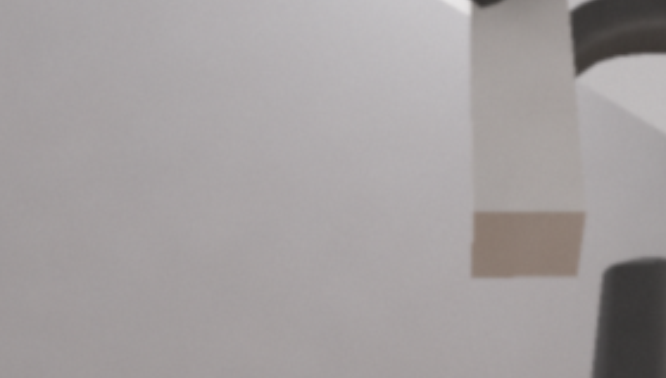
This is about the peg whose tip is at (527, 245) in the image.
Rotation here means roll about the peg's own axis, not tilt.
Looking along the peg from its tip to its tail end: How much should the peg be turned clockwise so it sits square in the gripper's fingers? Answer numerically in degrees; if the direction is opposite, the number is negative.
-11
